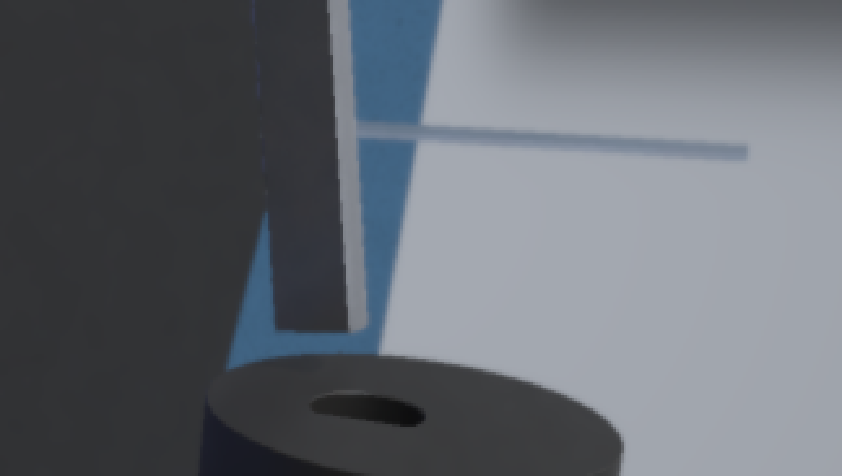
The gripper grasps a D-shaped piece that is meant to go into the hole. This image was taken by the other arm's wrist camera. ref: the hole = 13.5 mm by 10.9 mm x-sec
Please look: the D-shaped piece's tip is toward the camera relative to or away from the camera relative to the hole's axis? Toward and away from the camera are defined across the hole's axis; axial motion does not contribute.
Away
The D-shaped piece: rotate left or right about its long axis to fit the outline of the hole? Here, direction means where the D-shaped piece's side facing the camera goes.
Right
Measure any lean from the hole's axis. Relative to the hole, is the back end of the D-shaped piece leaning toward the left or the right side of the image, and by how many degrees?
Toward the left side, 10 degrees
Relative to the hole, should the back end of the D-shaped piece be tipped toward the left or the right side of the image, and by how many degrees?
Toward the right side, 10 degrees
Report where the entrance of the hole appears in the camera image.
(367, 409)
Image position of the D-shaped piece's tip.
(321, 325)
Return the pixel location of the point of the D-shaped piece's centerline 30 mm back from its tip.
(306, 96)
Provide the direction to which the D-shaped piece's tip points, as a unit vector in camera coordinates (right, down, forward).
[0.06, 0.99, 0.12]
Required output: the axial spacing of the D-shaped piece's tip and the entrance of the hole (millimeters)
5.6 mm
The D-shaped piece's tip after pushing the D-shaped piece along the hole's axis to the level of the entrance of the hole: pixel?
(317, 367)
